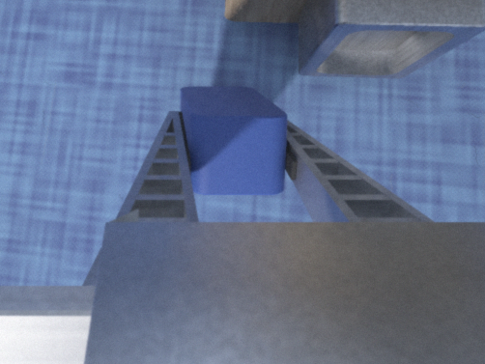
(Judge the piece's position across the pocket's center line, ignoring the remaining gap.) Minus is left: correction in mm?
42.1 mm
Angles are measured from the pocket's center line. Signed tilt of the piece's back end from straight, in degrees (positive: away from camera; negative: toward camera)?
+20°
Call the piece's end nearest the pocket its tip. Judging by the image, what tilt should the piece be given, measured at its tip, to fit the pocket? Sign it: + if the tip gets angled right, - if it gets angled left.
-3°
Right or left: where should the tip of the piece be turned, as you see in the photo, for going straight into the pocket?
left
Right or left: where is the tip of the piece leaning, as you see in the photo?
right
